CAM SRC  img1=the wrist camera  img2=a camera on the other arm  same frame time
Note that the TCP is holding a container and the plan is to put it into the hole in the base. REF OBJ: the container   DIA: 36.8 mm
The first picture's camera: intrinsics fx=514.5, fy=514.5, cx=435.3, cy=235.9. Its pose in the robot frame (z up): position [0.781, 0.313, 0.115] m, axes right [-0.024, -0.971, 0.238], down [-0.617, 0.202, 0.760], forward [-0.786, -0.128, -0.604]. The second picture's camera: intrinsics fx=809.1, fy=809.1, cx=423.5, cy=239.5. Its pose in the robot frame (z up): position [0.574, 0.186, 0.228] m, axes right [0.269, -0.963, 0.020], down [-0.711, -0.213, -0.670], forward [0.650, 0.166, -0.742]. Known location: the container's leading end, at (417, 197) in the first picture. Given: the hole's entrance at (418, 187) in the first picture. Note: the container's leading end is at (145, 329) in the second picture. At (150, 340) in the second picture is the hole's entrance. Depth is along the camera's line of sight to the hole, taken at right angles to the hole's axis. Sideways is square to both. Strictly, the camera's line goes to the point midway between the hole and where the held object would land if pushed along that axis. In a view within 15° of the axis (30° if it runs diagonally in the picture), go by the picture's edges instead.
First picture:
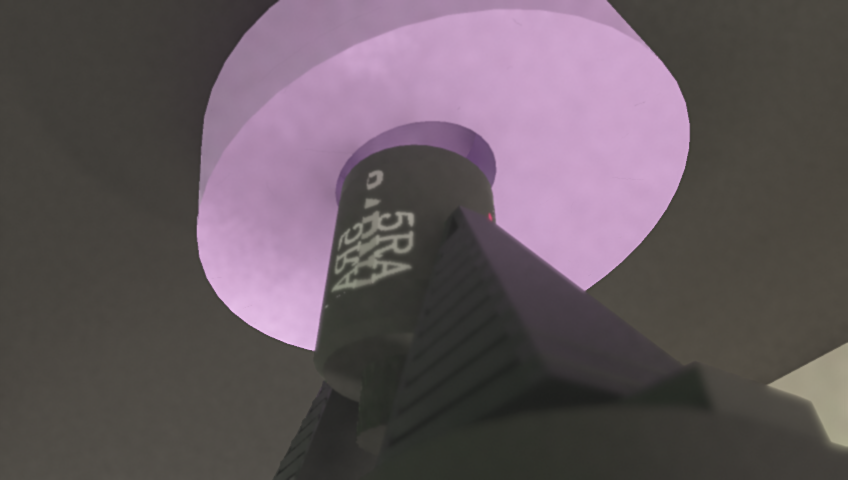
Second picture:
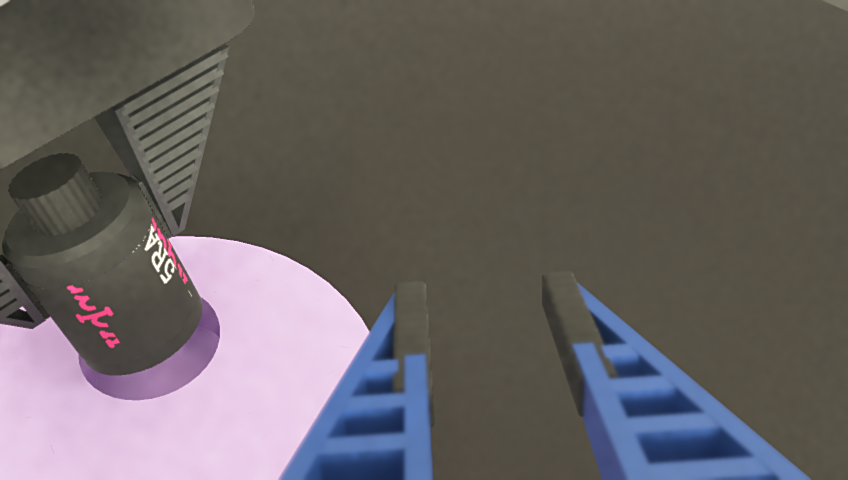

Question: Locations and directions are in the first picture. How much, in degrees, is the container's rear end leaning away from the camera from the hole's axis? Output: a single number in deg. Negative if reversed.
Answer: -4

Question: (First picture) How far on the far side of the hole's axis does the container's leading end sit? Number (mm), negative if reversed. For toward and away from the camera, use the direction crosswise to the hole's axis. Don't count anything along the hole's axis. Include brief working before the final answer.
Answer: The first picture: leading end at (417, 197), hole at (418, 187)
The second picture: leading end at (145, 329), hole at (150, 340)
Let g be the gap along the axis, d the offset away from the first picture's camera, and s the offset to the right in the first picture
s ≈ -0.9 mm
In the first picture it looks 2.4 mm out along the axis: 0.73 g + 0.68 d = 2.4
In the second picture it looks 3.5 mm out along the axis: 0.62 g - 0.63 d - 0.46 s = 3.5
Solving: g = 4.1 mm, d = -0.9 mm
Final answer: -0.9

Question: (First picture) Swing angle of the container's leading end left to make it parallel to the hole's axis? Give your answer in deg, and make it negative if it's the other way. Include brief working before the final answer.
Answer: Leading end at (417, 197)
30 mm back along its center line: (414, 301)
If it were straight, that would be at (448, 300)
The difference has a component of 32.9 px left
At about 4.79 px/mm, that's 32.9 / 4.79 = 6.9 mm
Its rear end leans asin(6.9 / 30) = 13° that way, so its leading end points right
Final answer: 13
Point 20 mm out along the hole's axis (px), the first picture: (437, 249)
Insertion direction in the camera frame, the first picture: [-0.24, -0.76, 0.60]
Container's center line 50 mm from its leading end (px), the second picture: (61, 201)
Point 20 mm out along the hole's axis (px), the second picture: (133, 299)
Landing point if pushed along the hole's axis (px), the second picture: (148, 337)
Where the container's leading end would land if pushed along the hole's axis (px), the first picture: (414, 186)
